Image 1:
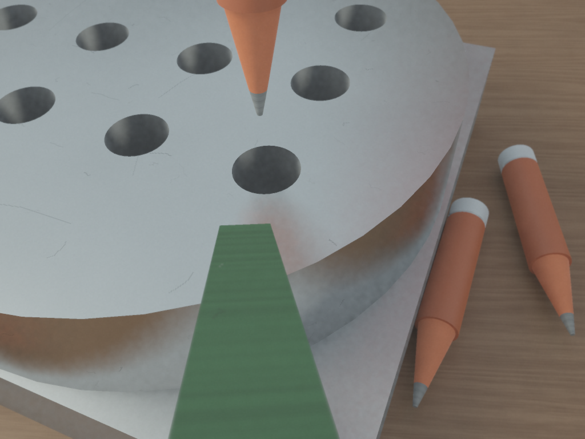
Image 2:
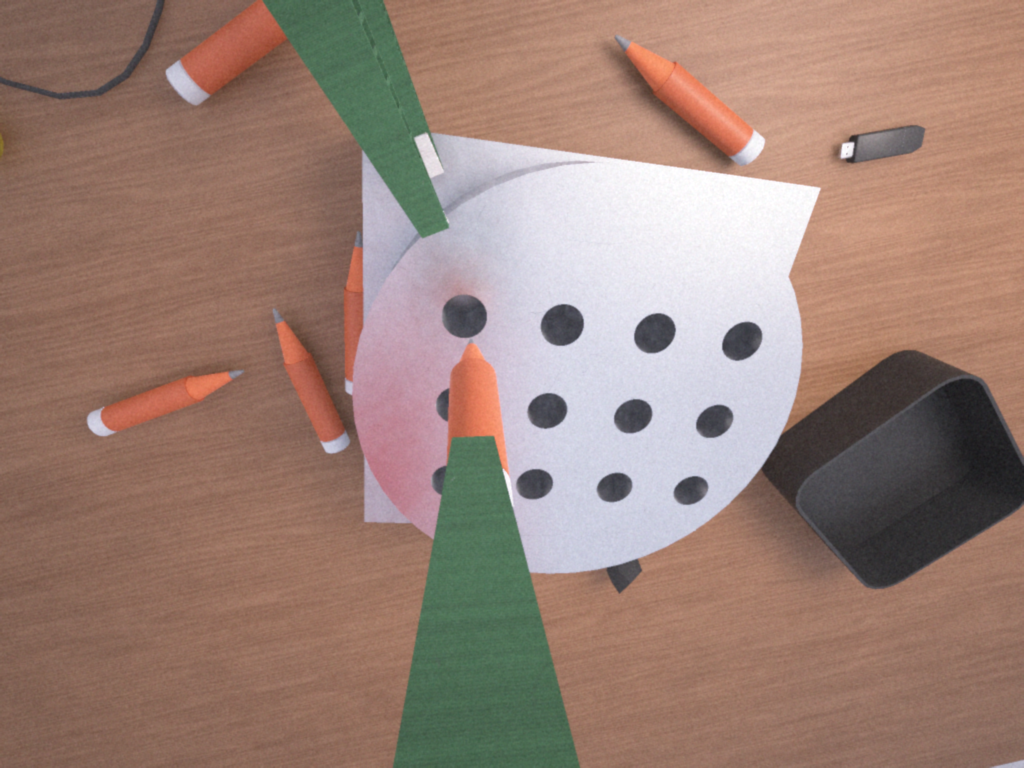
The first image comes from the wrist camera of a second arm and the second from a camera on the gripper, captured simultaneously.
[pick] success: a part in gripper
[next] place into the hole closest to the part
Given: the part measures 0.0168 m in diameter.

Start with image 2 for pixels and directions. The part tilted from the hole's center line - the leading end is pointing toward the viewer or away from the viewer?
Toward

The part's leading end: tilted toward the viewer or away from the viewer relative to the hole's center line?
Toward

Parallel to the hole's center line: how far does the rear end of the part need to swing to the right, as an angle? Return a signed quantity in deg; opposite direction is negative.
0.4

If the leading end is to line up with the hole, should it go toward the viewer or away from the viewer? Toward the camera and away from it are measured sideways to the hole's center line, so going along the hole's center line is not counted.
Toward

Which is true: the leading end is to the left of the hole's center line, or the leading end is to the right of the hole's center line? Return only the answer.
Right

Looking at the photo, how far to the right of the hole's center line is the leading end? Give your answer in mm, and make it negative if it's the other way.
2.5
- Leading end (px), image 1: (259, 114)
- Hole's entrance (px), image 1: (266, 168)
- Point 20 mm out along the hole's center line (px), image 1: (260, 114)
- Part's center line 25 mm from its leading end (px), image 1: (254, 28)
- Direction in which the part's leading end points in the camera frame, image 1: [0.01, 0.70, 0.71]
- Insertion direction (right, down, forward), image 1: [0.04, 0.65, 0.76]
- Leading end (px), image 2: (471, 340)
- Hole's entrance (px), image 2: (464, 316)
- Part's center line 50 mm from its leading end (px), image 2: (474, 404)
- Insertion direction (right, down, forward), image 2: [-0.10, -0.43, 0.90]
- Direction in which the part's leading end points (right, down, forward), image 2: [-0.09, -0.50, 0.86]
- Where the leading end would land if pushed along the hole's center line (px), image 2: (470, 328)
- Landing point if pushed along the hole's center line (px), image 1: (263, 154)
